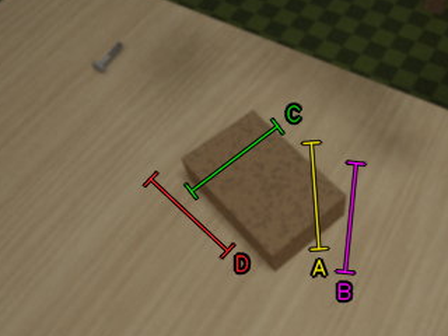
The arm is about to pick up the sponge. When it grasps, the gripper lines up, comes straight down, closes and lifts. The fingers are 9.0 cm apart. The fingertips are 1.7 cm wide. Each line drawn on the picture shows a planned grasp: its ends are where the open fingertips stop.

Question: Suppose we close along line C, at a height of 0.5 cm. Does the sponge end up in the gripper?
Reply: Yes.
